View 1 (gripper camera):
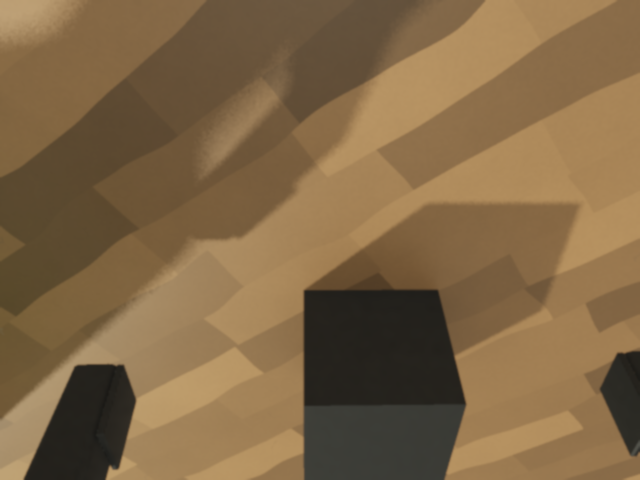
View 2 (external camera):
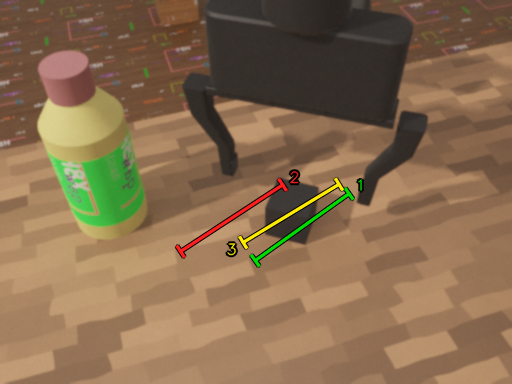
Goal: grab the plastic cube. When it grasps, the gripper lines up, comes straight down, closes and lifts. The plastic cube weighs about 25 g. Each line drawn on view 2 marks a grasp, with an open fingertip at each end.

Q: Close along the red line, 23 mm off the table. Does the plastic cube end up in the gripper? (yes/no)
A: no
